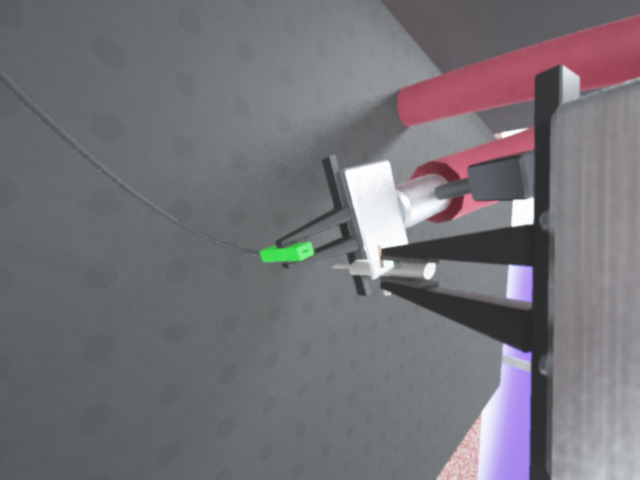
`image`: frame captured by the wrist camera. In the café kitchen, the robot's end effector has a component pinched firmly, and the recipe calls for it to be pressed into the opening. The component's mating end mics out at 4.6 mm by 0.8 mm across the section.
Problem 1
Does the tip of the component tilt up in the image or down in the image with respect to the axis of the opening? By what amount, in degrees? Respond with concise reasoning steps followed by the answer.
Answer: Tip at (334, 266)
30 mm back along its center line: (385, 268)
If it were straight, that would be at (383, 265)
The difference has a component of 3.0 px down in the image
At about 2.21 px/mm, that's 3.0 / 2.21 = 1.4 mm
Its tail end leans asin(1.4 / 30) = 3° that way, so its tip points up in the image
Answer: up, 3 degrees
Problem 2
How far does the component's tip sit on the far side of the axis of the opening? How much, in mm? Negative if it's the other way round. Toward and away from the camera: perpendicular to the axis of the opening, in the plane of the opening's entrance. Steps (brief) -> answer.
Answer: Tip at (334, 266), opening at (305, 251)
Gap along the axis ≈ 29.5 mm
Pushed straight in, it lands at (298, 266)
Its miss has a component of 7.8 px closer to the camera
Scale that way ≈ 1.24 px/mm
Offset = 7.8 / 1.24 = 6.3 mm
Answer: -6.3
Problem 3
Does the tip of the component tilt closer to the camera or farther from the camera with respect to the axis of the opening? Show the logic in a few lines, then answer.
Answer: Tip at (334, 266)
30 mm back along its center line: (385, 268)
If it were straight, that would be at (383, 265)
The difference has a component of 2.8 px farther from the camera
At about 1.24 px/mm, that's 2.8 / 1.24 = 2.3 mm
Its tail end leans asin(2.3 / 30) = 4° that way, so its tip points closer to the camera
Answer: closer
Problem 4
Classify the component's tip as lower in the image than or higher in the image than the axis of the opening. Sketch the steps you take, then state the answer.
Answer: Tip at (334, 266), opening at (305, 251)
Gap along the axis ≈ 29.5 mm
Pushed straight in, it lands at (298, 266)
Its miss has a component of 15.3 px down in the image
Scale that way ≈ 1.64 px/mm
Offset = 15.3 / 1.64 = 9.3 mm
Answer: lower
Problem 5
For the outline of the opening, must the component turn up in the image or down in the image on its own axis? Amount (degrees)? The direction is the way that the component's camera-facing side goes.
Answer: Hard to tell from this view: probably between 25 degrees up and 16 degrees down. I'd look again from closer, or from another side.
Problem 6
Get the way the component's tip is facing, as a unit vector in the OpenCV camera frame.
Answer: [-0.74, 0.03, 0.67]
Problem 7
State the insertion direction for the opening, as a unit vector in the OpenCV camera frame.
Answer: [-0.69, 0.07, 0.72]
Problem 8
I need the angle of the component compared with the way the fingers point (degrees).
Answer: 19 degrees
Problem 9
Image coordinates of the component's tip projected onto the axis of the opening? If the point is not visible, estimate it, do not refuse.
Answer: (341, 248)
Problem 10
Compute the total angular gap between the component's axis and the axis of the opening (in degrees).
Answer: 5 degrees
